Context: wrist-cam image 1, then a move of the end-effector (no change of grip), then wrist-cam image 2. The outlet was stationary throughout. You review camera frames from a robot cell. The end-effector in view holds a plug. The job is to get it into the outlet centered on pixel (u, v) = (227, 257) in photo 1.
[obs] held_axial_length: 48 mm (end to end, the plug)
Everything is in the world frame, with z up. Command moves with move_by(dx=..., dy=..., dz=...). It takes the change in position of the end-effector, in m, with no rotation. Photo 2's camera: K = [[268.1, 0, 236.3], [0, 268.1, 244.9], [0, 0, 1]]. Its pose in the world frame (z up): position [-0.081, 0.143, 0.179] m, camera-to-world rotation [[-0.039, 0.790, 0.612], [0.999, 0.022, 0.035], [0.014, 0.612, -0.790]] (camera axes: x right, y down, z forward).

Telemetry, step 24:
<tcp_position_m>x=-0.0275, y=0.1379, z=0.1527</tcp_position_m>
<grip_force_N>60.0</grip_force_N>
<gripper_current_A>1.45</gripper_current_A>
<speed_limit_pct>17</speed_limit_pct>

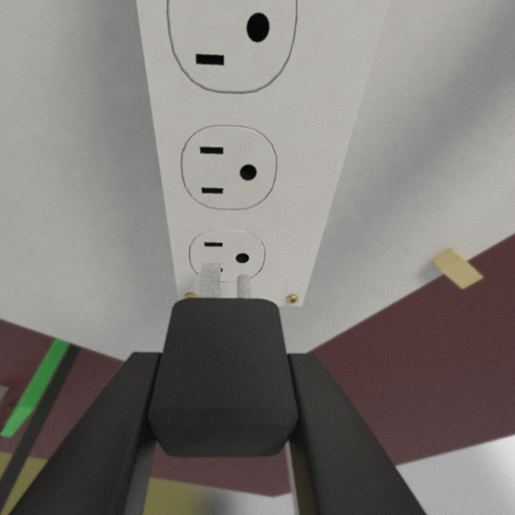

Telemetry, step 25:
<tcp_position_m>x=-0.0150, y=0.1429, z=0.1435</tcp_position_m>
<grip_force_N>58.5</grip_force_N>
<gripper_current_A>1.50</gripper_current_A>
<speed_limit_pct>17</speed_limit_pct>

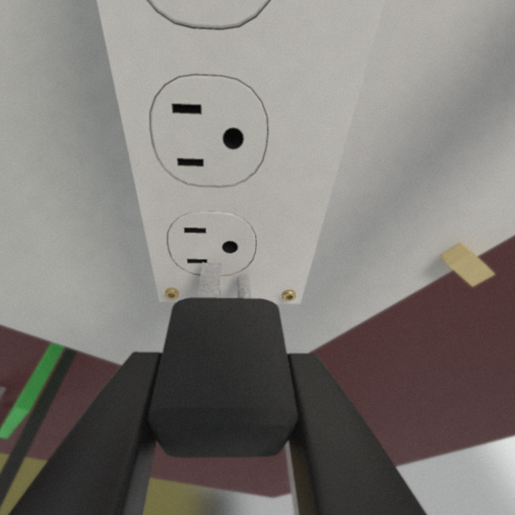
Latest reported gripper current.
1.50 A

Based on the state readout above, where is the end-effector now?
x=-0.0150, y=0.1429, z=0.1435

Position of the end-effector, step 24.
x=-0.0275, y=0.1379, z=0.1527
